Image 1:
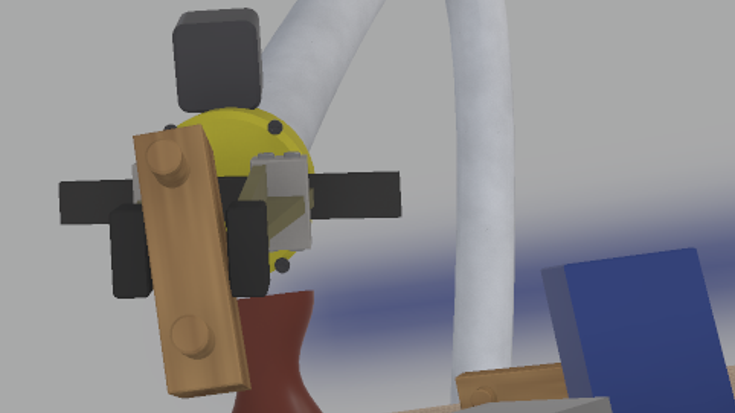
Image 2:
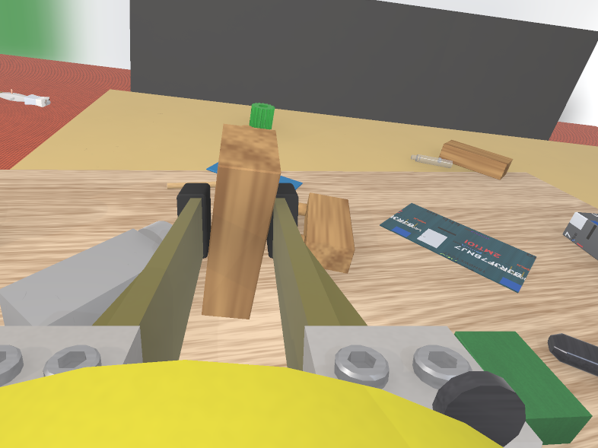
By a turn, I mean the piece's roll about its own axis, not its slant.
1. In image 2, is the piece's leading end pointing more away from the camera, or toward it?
Away
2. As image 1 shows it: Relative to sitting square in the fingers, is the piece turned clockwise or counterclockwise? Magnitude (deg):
Counterclockwise, 8°
